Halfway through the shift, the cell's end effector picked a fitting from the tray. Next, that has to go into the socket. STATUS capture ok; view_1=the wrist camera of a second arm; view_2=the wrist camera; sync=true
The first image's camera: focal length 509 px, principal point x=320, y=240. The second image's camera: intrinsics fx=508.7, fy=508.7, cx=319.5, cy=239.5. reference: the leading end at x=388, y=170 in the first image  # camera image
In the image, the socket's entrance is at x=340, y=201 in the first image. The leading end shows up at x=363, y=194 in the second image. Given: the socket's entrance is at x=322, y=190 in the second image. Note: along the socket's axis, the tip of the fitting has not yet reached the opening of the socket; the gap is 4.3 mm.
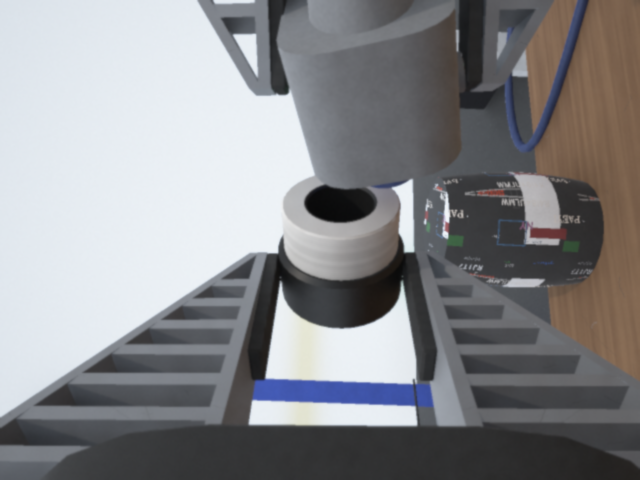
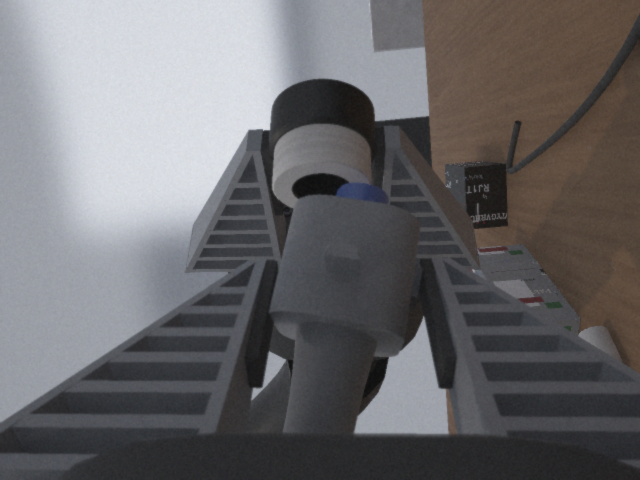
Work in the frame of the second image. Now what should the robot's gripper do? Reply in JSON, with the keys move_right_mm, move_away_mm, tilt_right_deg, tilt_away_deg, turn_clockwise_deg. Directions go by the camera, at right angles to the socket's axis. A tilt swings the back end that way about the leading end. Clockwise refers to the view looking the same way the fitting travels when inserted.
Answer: {"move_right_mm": -9.8, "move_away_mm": 4.7, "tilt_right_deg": 11, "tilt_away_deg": -5, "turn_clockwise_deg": 0}
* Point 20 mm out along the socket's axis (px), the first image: x=339, y=108
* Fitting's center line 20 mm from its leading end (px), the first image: x=373, y=80
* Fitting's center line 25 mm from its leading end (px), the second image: x=344, y=297
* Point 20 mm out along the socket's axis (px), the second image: x=321, y=265
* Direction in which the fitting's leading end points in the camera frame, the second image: [0.20, -0.92, 0.35]
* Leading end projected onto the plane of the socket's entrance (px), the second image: x=362, y=179
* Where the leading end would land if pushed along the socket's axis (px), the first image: x=387, y=188
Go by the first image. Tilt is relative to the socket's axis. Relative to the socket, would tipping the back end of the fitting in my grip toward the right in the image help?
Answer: Yes
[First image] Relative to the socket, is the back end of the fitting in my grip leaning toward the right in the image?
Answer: No
